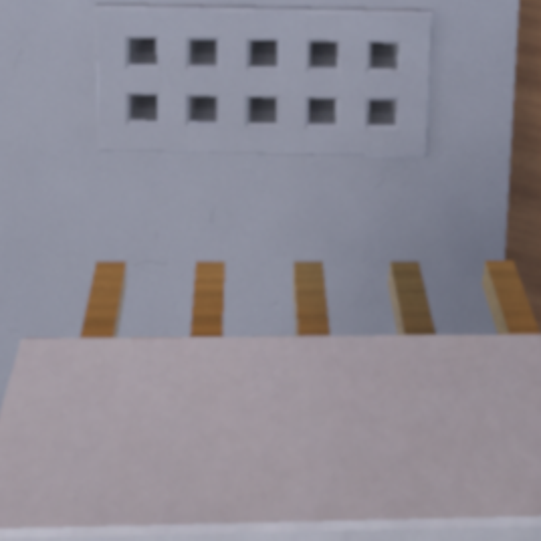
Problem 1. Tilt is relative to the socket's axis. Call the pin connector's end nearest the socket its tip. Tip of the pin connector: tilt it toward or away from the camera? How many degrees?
Away, 8°
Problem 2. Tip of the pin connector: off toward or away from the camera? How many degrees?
Toward, 8°
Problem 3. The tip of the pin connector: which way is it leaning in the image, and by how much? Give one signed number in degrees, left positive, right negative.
4°
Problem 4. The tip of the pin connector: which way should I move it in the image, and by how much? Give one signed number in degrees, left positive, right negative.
-4°
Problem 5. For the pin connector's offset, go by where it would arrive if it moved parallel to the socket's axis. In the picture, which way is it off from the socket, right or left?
right
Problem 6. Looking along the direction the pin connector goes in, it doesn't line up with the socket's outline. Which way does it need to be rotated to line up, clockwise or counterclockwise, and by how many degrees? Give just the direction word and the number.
counterclockwise 2
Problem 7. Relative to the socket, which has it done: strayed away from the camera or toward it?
toward
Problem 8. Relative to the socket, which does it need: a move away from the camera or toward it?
away
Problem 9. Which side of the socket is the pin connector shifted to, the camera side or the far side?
The camera side, 0.8 mm.
